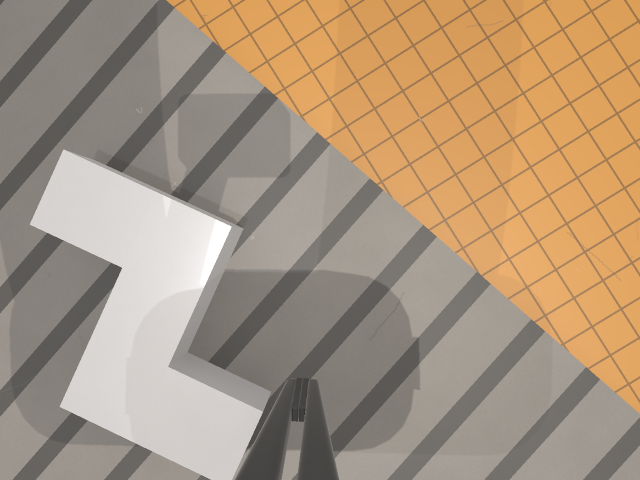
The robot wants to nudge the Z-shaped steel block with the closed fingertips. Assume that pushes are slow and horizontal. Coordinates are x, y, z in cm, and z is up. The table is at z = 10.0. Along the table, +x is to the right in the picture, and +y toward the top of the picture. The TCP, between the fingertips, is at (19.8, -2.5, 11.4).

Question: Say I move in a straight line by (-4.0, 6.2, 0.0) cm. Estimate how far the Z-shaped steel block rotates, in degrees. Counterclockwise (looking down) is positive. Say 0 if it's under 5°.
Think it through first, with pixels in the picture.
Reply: The push goes from (302, 384) to (184, 200).
In the picture, it goes mostly up.
The center of mass is at (156, 312). Projected to the push's height, it's at (150, 314).
The push's line passes right of the center of mass.
Pushing up, right of the center of mass, turns it counterclockwise.
Answer: 21

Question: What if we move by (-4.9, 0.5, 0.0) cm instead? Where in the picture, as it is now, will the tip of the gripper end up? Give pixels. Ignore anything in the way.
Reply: (158, 368)
